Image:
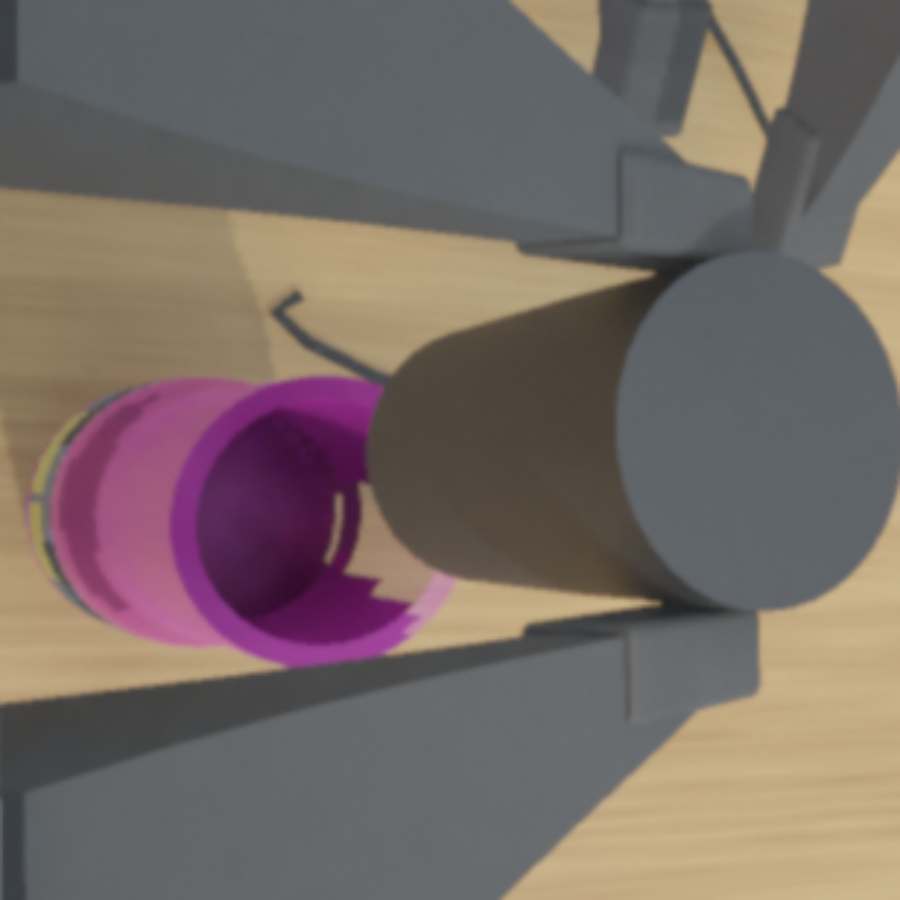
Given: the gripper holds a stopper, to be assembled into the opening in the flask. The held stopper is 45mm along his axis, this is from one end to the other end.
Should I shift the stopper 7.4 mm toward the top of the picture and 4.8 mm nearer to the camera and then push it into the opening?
Not yet. That move goes the wrong way. Swing the stopper's tail end 2° toward the bottom of the picture and 10° nearer to the camera, pivoting on its tip. Shift the stopper 7.4 mm toward the bottom of the picture and 4.8 mm nearer to the camera. Then push it straight in.
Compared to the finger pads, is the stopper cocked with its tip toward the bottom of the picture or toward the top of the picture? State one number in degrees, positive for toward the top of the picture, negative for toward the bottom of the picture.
-2
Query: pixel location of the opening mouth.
x=327, y=521
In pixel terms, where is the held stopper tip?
x=486, y=454
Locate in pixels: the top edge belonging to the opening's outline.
x=332, y=398
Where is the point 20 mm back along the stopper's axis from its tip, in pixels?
x=600, y=445
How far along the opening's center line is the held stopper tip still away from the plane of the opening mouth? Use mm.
Unclear from nearly end-on: probably 18 to 41 mm. A look from the side would help.
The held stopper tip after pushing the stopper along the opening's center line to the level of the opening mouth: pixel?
x=373, y=457
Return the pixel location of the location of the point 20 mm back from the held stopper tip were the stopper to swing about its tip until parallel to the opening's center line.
x=563, y=453
